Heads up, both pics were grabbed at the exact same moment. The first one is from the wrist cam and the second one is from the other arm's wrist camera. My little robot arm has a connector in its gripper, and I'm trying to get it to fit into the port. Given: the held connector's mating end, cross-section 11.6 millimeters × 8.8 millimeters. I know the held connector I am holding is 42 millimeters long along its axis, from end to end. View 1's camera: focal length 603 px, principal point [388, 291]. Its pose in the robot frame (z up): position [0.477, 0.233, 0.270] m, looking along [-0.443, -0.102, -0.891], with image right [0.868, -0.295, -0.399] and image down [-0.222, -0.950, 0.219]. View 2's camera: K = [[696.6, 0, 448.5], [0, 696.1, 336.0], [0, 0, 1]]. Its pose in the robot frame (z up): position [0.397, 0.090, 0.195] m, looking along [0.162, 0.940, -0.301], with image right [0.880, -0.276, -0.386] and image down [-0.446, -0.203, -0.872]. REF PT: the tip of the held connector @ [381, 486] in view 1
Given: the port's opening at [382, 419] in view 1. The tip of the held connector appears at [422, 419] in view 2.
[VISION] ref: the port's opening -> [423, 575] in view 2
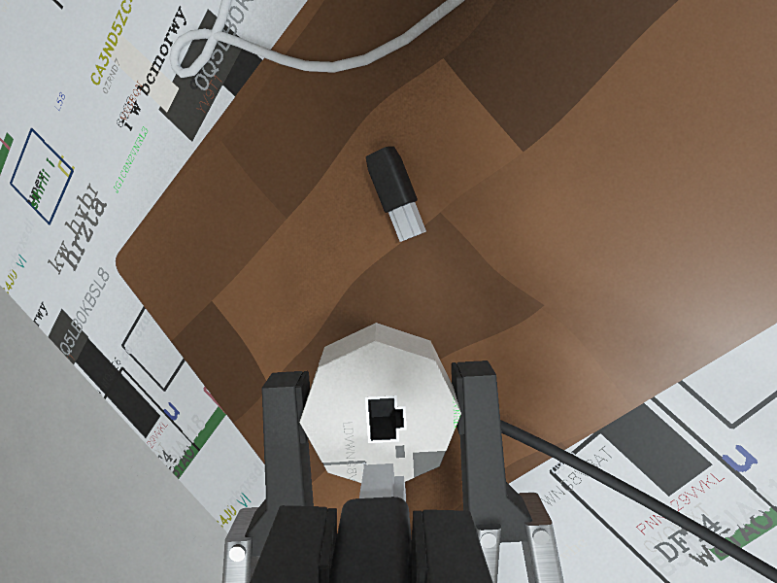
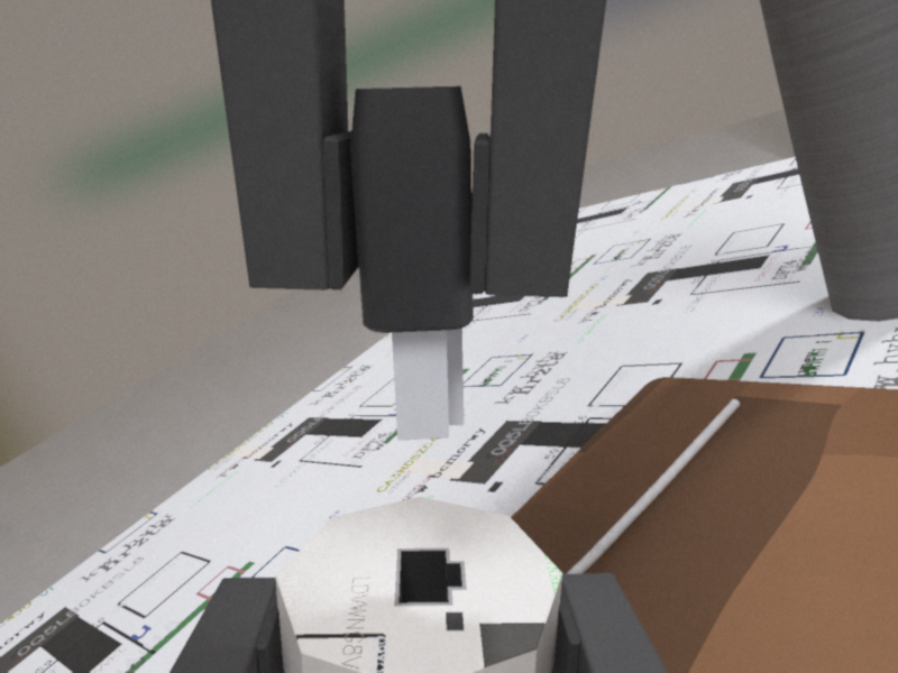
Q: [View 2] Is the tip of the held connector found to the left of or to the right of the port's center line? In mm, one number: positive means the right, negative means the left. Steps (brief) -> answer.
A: Leading end at [422, 419], port at [423, 575]
Gap along the axis ≈ 28.0 mm
Pushed straight in, it lands at [421, 589]
Its miss has a component of 1.9 px to the left
Scale that way ≈ 6.63 px/mm
Offset = 1.9 / 6.63 = 0.3 mm
=> -0.3
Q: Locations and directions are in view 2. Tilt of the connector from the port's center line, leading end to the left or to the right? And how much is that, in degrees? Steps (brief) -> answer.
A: Leading end at [422, 419]
30 mm back along its center line: [412, 196]
If it were straight, that would be at [423, 196]
The difference has a component of 10.3 px to the left
At about 8.25 px/mm, that's 10.3 / 8.25 = 1.2 mm
Its back end leans asin(1.2 / 30) = 2° that way, so its leading end points to the right
=> 2 degrees right
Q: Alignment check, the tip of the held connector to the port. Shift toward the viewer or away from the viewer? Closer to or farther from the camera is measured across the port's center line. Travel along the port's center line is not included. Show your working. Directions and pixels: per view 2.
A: View 2: leading end at [422, 419], port at [423, 575]
View 1: leading end at [381, 486], port at [382, 419]
Let g be the gap along the axis, d the offset away from view 2's camera, and s the offset to the right in view 2
s ≈ -0.3 mm
In view 2 it looks 20.0 mm out along the axis: 0.79 g + 0.62 d = 20.0
In view 1 it looks 14.9 mm out along the axis: 0.43 g - 0.9 d - 0.07 s = 14.9
Solving: g = 27.8 mm, d = -3.2 mm
=> Away
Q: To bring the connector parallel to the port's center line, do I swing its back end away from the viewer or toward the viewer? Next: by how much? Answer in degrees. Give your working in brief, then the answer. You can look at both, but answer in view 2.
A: Leading end at [422, 419]
30 mm back along its center line: [412, 196]
If it were straight, that would be at [423, 196]
The difference has a component of 0.2 px toward the viewer
At about 1.15 px/mm, that's 0.2 / 1.15 = 0.2 mm
Its back end leans asin(0.2 / 30) = 0° that way
=> 0 degrees
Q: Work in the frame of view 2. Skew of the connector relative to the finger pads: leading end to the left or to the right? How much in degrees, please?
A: 2 degrees right
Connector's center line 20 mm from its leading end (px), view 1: [375, 542]
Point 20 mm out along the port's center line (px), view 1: [381, 456]
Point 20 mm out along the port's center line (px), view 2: [424, 459]
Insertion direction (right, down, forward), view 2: [-0.02, 0.94, 0.33]
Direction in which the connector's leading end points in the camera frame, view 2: [0.03, 0.94, 0.34]
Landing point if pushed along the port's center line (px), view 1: [381, 430]
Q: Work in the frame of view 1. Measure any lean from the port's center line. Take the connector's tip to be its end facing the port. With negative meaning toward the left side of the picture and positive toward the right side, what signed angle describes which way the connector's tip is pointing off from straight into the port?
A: +2°
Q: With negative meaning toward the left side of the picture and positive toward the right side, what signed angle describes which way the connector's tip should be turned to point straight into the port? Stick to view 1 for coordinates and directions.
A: -2°
